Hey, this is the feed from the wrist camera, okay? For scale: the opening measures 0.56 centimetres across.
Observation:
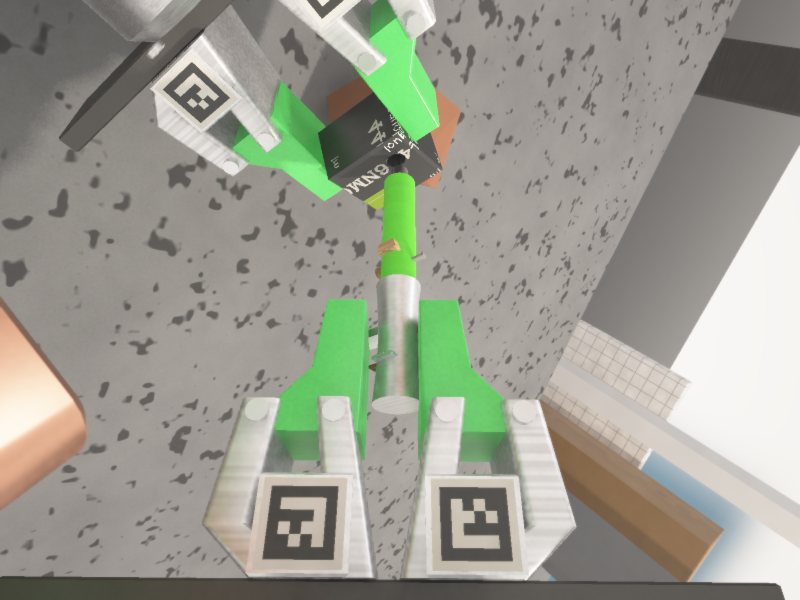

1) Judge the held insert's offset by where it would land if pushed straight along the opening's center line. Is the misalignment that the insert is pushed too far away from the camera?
Yes

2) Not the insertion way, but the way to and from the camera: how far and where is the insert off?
1.6 mm too far from the camera

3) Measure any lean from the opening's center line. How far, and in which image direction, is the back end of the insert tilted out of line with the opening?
11.9° to the left

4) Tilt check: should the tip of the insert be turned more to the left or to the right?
left

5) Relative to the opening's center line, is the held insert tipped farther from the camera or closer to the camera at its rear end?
Closer

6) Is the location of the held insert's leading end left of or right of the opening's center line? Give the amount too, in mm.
Right, 0.2 mm

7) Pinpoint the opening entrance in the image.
(396, 160)

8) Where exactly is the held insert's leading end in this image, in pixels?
(399, 170)

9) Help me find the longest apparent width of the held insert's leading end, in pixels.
15 px

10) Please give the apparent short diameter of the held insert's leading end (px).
11 px

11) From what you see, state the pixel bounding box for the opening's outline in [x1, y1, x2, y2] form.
[387, 154, 405, 166]

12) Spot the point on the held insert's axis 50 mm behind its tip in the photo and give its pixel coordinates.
(398, 316)

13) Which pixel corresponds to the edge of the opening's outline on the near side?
(394, 154)

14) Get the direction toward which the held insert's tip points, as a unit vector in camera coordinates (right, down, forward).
[0.01, -0.85, 0.53]

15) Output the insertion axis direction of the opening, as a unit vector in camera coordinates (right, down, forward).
[-0.23, -0.89, 0.40]

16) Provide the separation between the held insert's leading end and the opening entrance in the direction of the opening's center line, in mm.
2.6 mm

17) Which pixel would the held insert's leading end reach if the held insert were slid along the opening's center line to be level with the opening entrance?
(397, 163)

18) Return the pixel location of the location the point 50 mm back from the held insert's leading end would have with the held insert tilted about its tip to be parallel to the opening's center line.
(443, 323)

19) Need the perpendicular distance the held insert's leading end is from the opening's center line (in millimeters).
1.6 mm
